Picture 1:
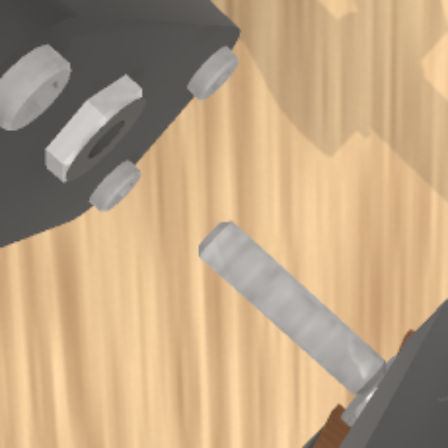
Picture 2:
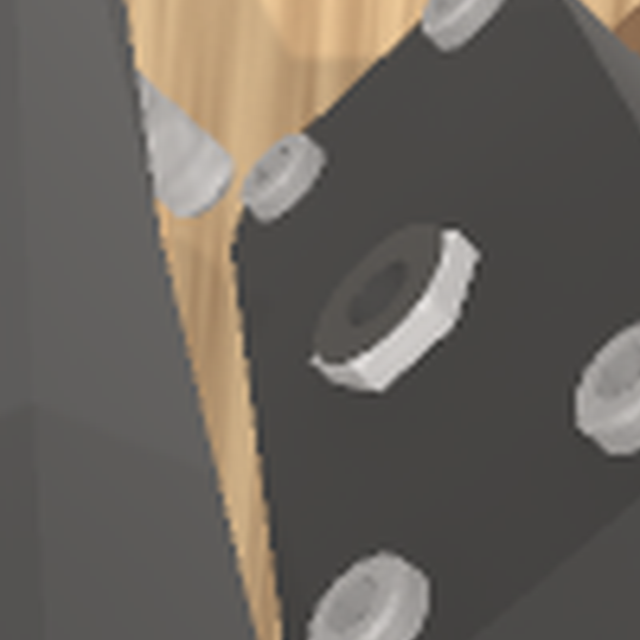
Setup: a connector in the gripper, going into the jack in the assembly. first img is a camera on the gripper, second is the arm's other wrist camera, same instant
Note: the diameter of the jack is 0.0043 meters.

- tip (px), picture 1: (210,234)
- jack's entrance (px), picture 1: (106,139)
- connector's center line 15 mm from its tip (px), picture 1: (348,358)
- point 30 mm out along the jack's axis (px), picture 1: (378,381)
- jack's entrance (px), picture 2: (378,293)
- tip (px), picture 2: (213,194)
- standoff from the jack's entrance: 11.4 mm
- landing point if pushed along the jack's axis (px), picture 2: (374,334)
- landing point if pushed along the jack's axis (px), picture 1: (98,134)

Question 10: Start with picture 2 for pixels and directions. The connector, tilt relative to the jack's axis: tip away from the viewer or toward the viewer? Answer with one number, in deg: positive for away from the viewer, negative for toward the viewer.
0

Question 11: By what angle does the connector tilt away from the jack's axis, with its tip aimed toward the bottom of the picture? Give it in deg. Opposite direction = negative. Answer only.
0

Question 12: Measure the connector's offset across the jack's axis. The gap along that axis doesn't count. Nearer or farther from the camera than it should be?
nearer

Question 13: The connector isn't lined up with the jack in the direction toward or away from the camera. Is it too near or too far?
Too near
